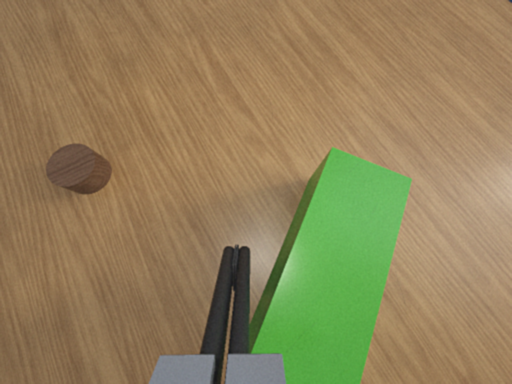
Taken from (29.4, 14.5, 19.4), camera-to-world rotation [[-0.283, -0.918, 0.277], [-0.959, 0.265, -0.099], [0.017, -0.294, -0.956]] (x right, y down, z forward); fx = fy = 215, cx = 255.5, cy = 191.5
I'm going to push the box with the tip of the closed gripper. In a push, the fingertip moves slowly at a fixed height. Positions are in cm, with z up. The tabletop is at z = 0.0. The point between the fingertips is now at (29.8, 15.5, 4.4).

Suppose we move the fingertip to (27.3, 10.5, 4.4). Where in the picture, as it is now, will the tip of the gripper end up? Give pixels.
(320, 272)

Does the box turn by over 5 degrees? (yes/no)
yes
